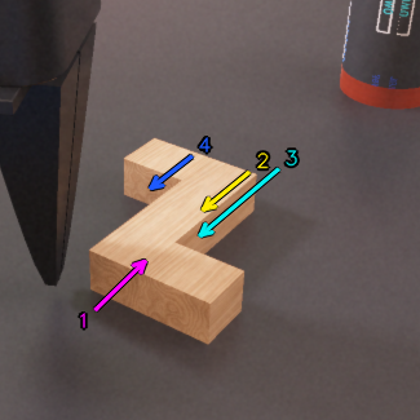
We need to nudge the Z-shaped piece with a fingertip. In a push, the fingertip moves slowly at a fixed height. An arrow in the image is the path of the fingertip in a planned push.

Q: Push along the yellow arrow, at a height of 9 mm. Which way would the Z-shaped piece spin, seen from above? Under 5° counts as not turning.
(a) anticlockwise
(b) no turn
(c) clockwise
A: b
